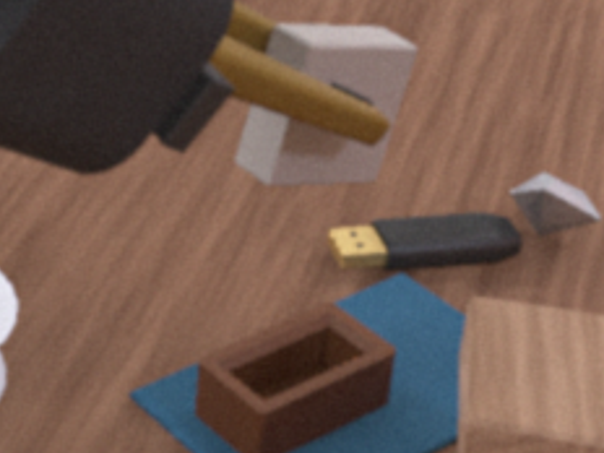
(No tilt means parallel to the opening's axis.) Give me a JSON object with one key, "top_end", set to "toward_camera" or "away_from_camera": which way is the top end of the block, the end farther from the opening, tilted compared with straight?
{"top_end": "away_from_camera"}
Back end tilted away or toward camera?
away
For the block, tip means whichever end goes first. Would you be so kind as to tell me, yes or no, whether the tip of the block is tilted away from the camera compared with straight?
No
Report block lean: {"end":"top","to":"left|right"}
{"end":"top","to":"right"}
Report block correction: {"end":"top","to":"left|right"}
{"end":"top","to":"left"}
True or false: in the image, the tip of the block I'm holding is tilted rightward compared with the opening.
False
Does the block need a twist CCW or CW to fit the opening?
It needs a 4° twist CCW.
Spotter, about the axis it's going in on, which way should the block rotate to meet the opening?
Counterclockwise
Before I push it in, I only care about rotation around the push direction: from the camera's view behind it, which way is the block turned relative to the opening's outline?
Clockwise
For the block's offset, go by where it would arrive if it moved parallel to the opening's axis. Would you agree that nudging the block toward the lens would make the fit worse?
Yes
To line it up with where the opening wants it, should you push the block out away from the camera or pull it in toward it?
Push out
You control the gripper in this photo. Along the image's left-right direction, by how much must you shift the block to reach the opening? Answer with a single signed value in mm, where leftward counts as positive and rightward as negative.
-3 mm
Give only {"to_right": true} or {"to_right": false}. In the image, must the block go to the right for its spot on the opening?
{"to_right": true}
